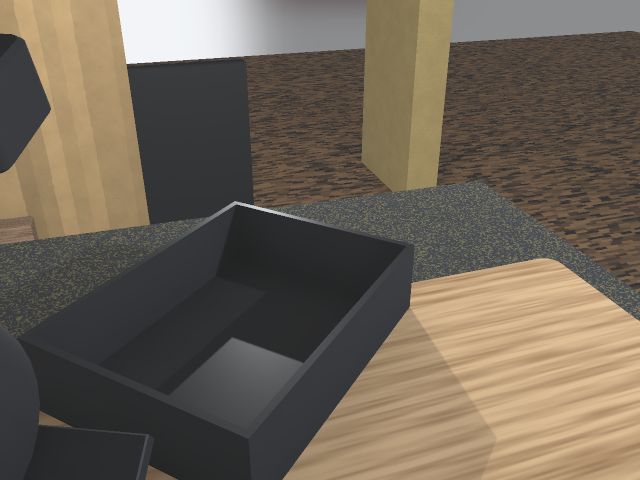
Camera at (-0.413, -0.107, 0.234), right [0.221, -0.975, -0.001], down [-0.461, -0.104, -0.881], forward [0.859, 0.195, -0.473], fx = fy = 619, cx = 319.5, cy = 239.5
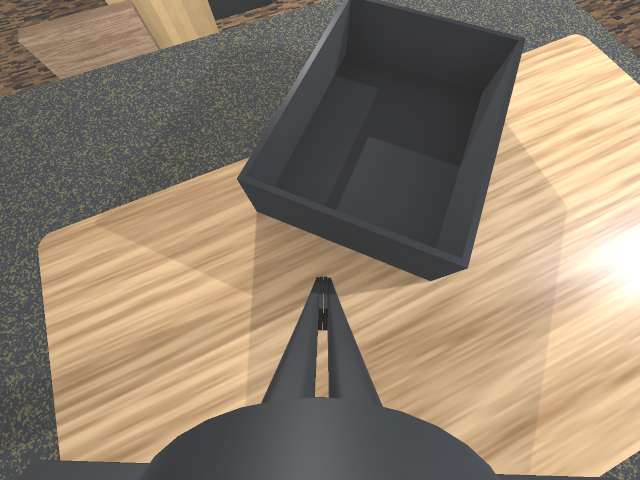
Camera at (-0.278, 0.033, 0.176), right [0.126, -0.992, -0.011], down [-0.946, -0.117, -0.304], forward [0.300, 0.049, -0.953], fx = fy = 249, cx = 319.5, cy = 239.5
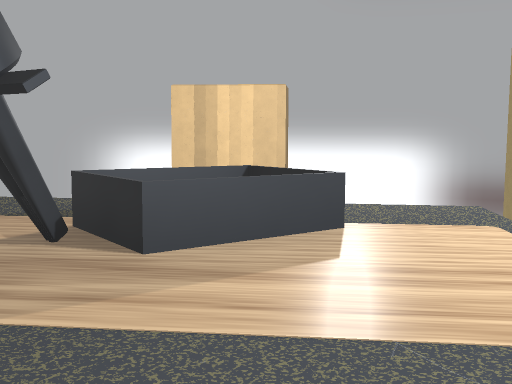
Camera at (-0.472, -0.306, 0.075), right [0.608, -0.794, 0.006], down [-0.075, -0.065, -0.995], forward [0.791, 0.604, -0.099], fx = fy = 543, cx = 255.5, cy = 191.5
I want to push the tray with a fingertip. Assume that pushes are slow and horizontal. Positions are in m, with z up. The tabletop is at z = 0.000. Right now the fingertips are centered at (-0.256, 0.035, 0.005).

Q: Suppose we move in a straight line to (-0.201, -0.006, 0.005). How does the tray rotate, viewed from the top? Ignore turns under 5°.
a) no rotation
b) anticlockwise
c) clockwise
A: b
